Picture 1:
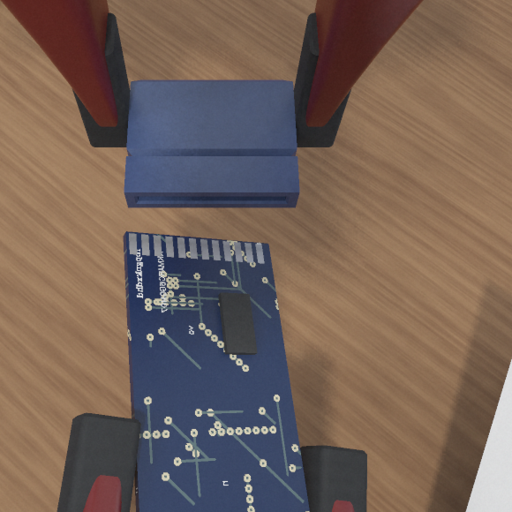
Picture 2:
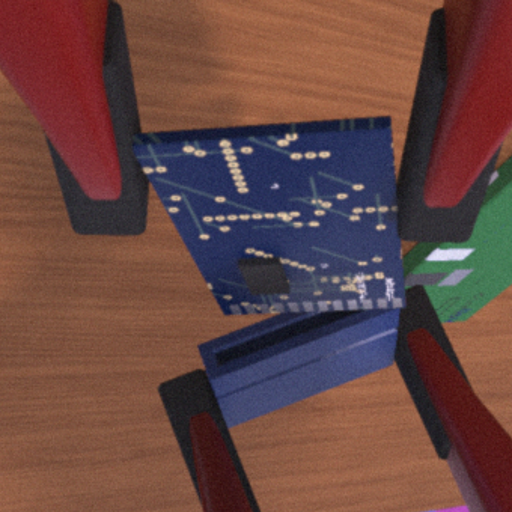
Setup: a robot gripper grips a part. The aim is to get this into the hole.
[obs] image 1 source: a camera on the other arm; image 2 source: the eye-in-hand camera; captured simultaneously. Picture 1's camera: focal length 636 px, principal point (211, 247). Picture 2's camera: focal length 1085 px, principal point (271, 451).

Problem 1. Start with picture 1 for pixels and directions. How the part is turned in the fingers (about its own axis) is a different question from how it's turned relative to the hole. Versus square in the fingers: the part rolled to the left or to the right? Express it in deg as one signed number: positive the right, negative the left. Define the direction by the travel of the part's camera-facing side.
-0.6

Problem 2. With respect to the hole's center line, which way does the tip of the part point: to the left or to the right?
Left

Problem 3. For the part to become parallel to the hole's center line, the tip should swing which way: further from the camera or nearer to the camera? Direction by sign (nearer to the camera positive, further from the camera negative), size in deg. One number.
+2.1

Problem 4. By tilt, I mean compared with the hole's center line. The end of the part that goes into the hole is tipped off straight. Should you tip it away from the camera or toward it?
toward

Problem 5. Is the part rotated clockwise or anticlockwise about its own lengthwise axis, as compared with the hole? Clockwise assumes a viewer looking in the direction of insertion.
Clockwise

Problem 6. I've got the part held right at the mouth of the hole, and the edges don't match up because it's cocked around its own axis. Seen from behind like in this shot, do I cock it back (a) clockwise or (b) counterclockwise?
b

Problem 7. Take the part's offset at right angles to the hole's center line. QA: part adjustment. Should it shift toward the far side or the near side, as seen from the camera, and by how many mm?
Far side, 1.3 mm

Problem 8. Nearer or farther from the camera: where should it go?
farther
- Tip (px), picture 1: (198, 239)
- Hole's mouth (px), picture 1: (211, 200)
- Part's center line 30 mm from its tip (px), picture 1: (217, 425)
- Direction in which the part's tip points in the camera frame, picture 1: [-0.10, -0.90, 0.42]
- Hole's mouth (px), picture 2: (298, 326)
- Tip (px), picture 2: (314, 306)
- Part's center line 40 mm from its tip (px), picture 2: (271, 170)
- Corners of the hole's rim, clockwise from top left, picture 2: (214, 352), (376, 289), (382, 301), (218, 363)
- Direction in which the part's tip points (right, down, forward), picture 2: [0.15, 0.22, 0.96]
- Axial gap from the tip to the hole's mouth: 7.8 mm
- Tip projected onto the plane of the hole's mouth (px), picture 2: (315, 329)
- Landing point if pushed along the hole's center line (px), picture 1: (199, 196)
